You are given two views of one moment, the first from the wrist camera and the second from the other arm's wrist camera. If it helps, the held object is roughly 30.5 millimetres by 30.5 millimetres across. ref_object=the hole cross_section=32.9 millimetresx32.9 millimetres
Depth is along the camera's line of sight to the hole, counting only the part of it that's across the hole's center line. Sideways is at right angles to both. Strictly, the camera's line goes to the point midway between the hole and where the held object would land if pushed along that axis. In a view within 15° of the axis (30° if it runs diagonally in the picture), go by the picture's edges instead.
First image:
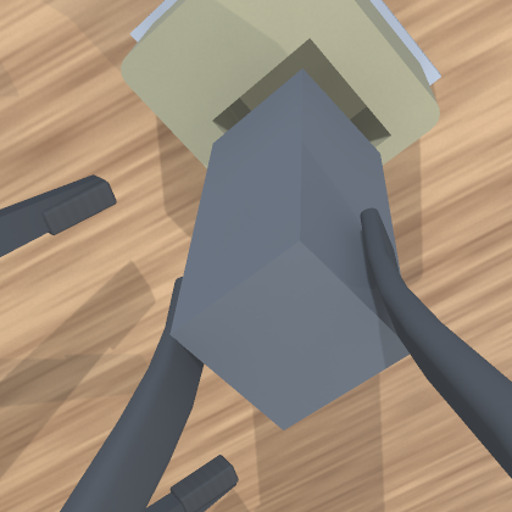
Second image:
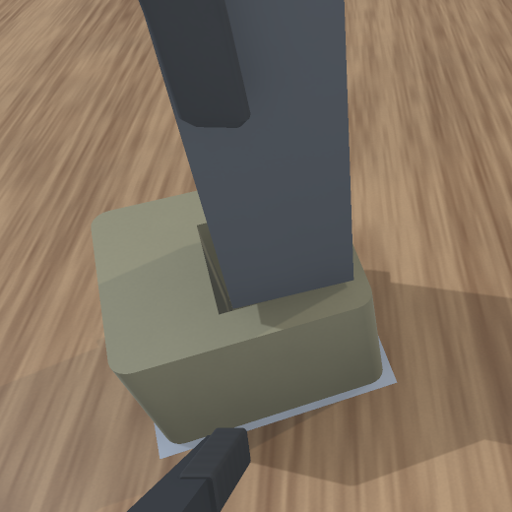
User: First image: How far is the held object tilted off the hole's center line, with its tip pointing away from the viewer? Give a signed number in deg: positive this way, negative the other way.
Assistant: -5

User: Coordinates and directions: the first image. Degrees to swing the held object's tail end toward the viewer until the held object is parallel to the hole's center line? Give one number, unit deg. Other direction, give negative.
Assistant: 5

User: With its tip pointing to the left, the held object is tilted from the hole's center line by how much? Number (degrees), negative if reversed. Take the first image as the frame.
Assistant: 1

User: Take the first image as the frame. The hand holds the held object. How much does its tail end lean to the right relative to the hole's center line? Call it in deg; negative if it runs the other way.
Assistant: 1

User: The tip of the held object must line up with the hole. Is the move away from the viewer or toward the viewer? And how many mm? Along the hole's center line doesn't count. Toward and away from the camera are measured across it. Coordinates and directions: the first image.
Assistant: 4 mm toward

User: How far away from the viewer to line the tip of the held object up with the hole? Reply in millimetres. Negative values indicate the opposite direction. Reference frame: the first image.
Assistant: -4

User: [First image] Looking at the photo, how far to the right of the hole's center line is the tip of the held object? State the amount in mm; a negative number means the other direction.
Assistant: -1

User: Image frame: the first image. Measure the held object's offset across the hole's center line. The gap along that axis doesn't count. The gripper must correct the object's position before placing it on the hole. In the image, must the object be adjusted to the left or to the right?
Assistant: To the right

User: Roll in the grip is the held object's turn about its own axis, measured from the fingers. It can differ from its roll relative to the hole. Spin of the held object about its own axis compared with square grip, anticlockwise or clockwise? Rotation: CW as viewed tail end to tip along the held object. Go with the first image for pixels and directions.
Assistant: anticlockwise
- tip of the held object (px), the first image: (296, 148)
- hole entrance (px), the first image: (301, 128)
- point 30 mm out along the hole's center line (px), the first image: (298, 172)
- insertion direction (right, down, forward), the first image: [0.08, -0.46, 0.88]
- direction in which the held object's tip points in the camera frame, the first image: [0.07, -0.54, 0.84]
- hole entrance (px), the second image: (269, 251)
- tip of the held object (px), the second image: (279, 250)
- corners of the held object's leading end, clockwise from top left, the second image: (207, 220), (320, 198), (353, 280), (233, 309)
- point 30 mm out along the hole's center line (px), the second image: (241, 162)
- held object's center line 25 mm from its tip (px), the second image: (266, 177)
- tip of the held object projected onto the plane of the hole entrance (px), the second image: (282, 258)
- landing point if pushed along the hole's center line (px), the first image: (296, 143)

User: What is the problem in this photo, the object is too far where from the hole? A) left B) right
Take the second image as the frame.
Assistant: B

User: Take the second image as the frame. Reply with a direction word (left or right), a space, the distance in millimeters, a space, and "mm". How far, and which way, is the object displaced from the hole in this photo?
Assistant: right 3 mm

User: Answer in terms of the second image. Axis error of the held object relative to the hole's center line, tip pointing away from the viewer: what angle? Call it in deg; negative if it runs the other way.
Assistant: 3
